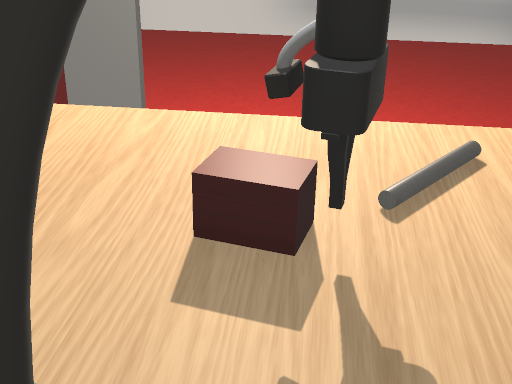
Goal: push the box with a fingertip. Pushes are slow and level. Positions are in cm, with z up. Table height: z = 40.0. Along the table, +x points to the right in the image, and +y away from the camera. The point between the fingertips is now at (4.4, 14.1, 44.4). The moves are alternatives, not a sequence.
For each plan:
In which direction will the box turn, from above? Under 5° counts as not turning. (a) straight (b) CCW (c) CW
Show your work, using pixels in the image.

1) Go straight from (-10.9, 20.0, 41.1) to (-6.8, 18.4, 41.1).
Center of mass: (255, 198)
Path: (189, 204) to (225, 212)
Looking along the push, its line passes 0.4 cm left of the center of mass.
That leaves almost no lever to turn it.
Answer: a

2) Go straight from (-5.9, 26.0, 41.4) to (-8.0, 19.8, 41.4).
Center of mass: (255, 198)
Path: (236, 180) to (215, 203)
Looking along the push, its line passes 5.1 cm right of the center of mass.
Pushing on the right turns it counterclockwise.
Answer: b

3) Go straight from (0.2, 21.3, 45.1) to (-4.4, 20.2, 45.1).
Center of mass: (255, 198)
Path: (291, 168) to (249, 172)
Looking along the push, its line passes 3.5 cm right of the center of mass.
Pushing on the right turns it counterclockwise.
Answer: b

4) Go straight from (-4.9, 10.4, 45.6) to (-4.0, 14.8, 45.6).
Center of mass: (255, 198)
Path: (242, 210) to (252, 189)
The line of the push goes through the center of mass.
That leaves almost no lever to turn it.
Answer: a

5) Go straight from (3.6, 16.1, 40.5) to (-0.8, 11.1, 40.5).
Center of mass: (255, 198)
Path: (323, 229) to (284, 254)
Looking along the push, its line passes 5.9 cm left of the center of mass.
Pushing on the left turns it clockwise.
Answer: c

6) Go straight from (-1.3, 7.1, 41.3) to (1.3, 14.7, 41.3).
Center of mass: (255, 198)
Path: (280, 268) to (303, 228)
Looking along the push, its line passes 5.3 cm right of the center of mass.
Pushing on the right turns it counterclockwise.
Answer: b

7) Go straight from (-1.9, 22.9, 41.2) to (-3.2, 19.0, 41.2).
Center of mass: (255, 198)
Path: (270, 193) to (259, 209)
Looking along the push, its line passes 0.3 cm right of the center of mass.
That leaves almost no lever to turn it.
Answer: a

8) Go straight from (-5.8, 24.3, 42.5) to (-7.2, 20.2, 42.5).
Center of mass: (255, 198)
Path: (236, 177) to (223, 192)
Looking along the push, its line passes 4.5 cm right of the center of mass.
Pushing on the right turns it counterclockwise.
Answer: b
